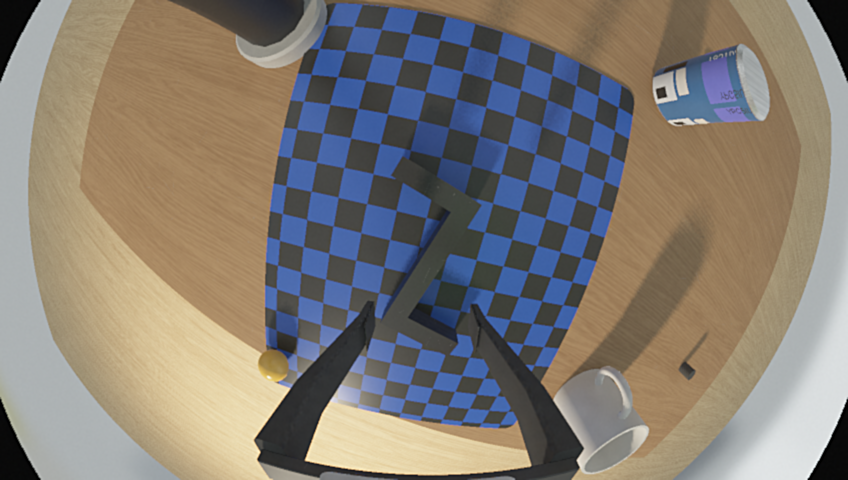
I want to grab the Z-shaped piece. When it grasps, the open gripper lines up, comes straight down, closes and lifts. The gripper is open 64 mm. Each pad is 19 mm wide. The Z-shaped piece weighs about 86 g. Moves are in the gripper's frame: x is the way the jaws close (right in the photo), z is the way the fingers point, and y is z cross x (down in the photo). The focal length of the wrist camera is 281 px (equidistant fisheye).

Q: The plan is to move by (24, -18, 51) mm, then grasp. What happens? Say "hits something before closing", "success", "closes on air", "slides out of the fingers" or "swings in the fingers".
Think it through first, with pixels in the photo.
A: Open fingertips: (413, 265) and (490, 267)
Their height above the table: 13 mm
Way in: a finger hits the Z-shaped piece at (412, 281).
Answer: hits something before closing
